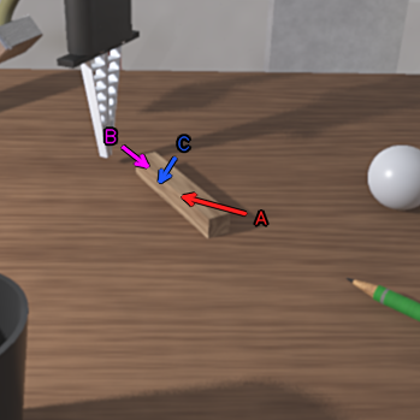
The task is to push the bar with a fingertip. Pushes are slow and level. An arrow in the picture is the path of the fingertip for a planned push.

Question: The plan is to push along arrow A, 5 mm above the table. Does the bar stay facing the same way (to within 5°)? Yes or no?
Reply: No
